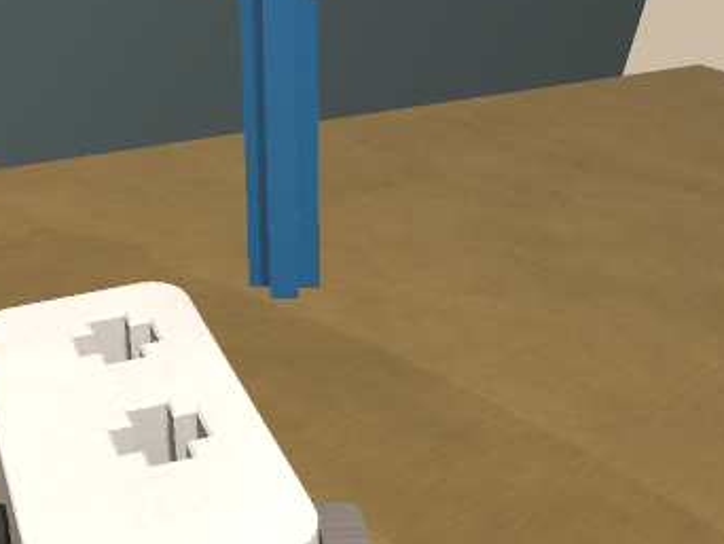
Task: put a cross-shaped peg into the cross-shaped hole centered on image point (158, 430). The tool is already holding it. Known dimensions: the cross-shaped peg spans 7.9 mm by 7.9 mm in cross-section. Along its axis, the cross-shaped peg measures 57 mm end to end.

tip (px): [284, 281]
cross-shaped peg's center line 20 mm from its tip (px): [281, 122]
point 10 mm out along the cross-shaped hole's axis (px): [151, 344]
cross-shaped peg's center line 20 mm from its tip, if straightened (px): [278, 122]
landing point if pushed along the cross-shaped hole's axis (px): [284, 294]
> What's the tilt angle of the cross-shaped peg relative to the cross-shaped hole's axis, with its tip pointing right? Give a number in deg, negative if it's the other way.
-1
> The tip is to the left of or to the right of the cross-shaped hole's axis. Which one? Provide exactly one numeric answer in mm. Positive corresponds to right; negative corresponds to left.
14.1
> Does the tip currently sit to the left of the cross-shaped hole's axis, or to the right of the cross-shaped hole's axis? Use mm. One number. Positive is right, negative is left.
14.1
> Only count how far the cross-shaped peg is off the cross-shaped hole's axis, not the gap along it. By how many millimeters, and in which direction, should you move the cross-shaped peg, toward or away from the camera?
24.3 mm toward the camera
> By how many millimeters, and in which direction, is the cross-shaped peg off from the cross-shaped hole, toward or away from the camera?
24.3 mm away from the camera
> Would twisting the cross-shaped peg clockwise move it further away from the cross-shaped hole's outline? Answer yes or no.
Yes
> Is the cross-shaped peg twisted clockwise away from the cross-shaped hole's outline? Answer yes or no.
Yes
